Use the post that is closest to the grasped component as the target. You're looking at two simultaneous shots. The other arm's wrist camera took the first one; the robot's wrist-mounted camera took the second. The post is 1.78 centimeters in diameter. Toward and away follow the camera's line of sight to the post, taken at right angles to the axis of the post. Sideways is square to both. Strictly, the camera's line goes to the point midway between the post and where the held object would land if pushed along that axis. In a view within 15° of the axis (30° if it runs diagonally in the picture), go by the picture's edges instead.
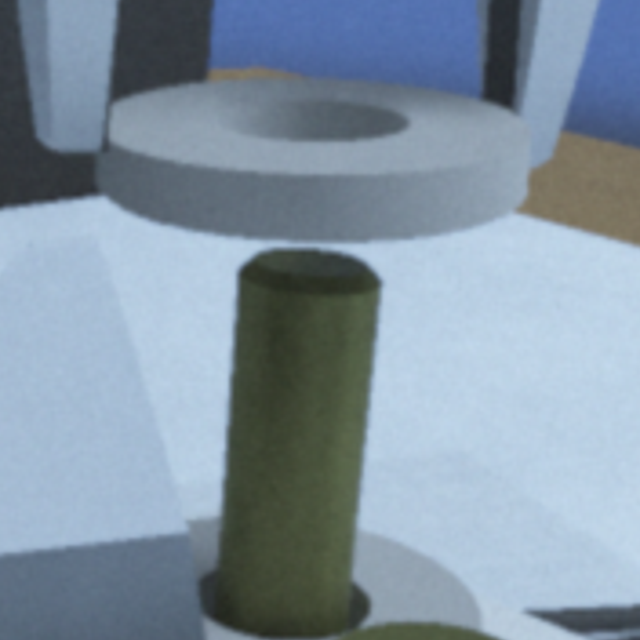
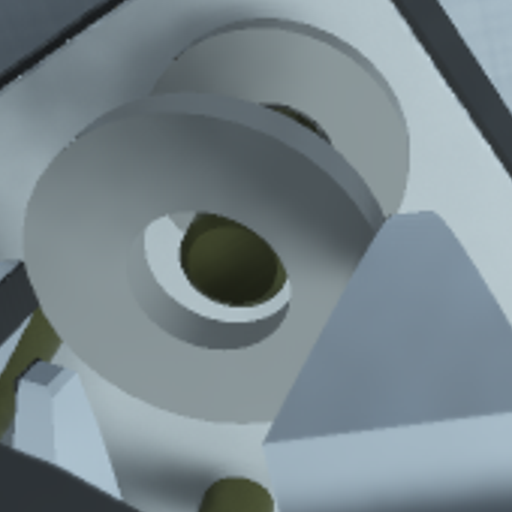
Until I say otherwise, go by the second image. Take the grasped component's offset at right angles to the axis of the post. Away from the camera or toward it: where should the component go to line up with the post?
Away from it
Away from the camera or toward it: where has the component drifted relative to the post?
Toward it
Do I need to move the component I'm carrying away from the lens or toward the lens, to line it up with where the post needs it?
I need to move it away from the lens.
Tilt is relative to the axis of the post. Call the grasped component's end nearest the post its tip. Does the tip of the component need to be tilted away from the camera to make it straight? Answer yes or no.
yes
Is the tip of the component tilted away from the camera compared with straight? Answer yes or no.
no
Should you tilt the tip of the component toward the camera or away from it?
away
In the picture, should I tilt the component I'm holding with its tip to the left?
Yes
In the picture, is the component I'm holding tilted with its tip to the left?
No
